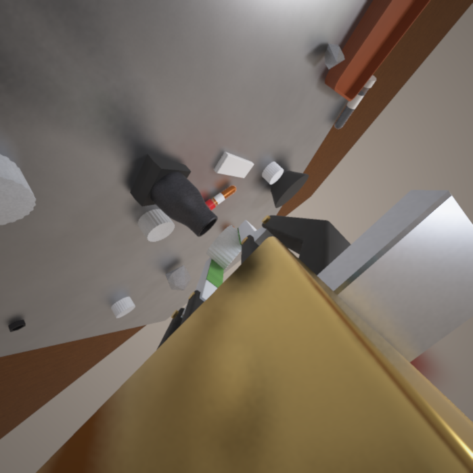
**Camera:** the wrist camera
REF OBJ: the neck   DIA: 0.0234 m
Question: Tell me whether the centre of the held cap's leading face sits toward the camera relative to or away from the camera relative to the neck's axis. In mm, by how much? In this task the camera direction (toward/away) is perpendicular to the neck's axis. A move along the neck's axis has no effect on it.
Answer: Unclear from this view: somewhere between 17.0 mm toward and 0.0 mm. A closer look or another angle would help.
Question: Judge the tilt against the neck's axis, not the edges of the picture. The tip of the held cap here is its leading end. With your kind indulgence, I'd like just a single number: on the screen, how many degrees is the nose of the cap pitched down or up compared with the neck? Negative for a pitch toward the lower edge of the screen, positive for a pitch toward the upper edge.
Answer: -4°
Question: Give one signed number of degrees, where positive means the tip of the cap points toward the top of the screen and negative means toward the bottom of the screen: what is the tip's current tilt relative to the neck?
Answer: -4
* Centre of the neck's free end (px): (208, 227)
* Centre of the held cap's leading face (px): (219, 239)
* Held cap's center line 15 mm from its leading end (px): (233, 251)
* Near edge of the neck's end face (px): (206, 225)
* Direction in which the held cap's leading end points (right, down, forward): [-0.76, -0.64, 0.07]
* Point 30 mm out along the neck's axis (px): (234, 252)
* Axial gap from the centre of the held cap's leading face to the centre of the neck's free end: 14.4 mm
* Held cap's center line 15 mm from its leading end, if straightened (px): (232, 252)
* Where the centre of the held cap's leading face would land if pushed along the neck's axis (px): (206, 227)
